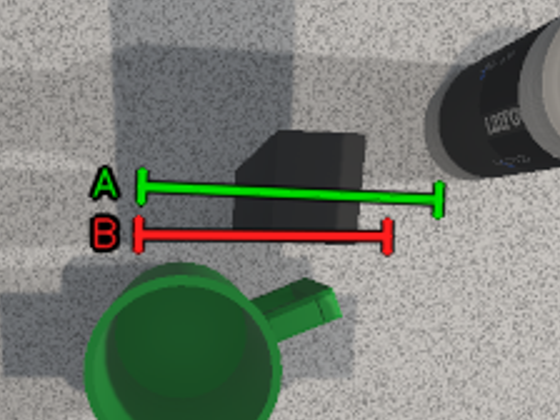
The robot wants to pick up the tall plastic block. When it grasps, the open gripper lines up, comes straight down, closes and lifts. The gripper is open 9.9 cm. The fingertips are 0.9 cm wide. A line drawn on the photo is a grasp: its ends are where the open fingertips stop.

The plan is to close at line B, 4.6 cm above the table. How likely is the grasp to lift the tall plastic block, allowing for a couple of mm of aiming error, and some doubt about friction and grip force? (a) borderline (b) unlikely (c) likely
c
